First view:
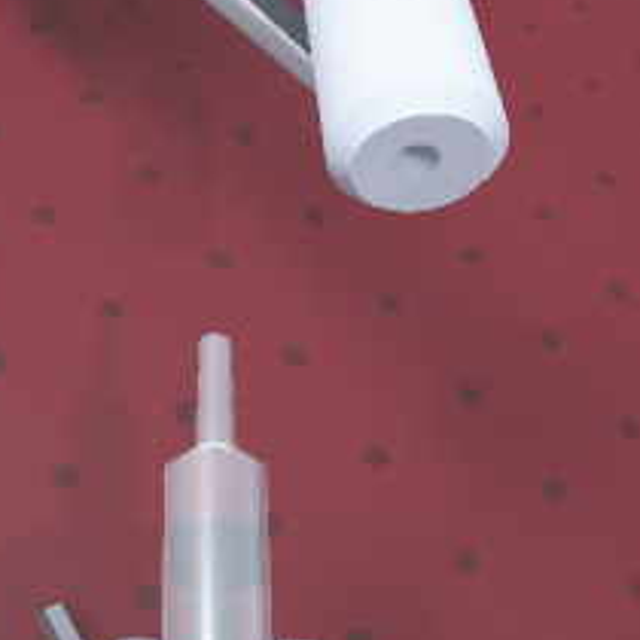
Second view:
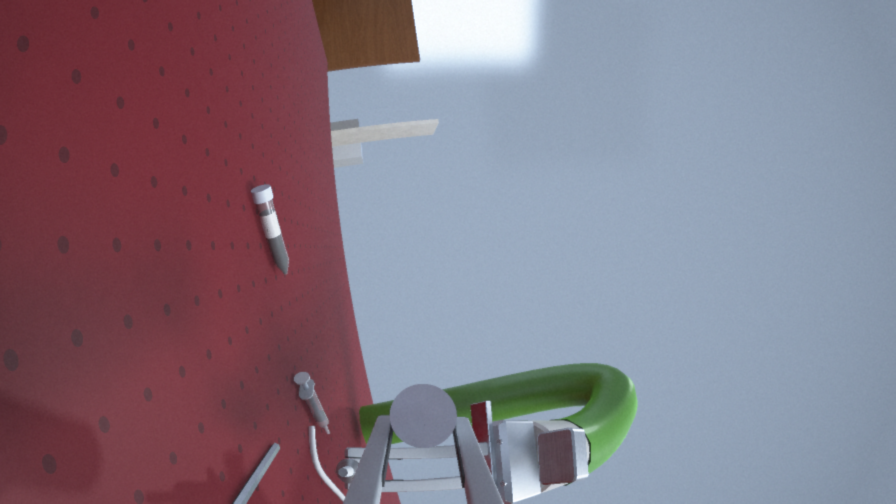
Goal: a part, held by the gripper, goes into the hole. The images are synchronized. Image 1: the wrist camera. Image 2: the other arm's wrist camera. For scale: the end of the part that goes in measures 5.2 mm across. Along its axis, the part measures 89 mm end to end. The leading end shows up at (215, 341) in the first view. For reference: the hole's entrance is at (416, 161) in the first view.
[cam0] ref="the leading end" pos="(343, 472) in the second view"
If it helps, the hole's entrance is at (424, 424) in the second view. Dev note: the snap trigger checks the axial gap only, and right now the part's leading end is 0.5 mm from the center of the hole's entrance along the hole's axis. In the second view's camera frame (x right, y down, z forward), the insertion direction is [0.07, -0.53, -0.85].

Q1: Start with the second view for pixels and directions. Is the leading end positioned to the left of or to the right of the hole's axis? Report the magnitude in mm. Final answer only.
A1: Left, 34 mm
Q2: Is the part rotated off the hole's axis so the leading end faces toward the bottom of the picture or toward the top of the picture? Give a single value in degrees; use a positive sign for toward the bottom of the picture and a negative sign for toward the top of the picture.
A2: -2.4
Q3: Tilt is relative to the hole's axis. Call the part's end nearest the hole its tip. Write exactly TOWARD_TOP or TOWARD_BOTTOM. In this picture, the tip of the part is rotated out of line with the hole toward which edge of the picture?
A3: TOWARD_TOP
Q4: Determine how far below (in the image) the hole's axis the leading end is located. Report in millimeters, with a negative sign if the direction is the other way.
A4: +24
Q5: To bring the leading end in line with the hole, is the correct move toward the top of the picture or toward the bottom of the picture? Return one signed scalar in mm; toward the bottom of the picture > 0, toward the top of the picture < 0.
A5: -24
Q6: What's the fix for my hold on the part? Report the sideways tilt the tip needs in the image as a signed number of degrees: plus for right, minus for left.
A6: -3.5°
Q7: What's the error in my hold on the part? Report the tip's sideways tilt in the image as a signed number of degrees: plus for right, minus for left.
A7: 3.5°
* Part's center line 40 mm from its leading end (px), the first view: (217, 629)
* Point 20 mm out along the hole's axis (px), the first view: (447, 307)
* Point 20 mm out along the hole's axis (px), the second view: (424, 426)
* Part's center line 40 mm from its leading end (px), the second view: (354, 469)
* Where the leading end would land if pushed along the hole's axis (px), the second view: (342, 472)
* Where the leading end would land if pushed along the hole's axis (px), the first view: (215, 338)
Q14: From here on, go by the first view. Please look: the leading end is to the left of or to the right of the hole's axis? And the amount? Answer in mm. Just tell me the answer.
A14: Left, 27 mm
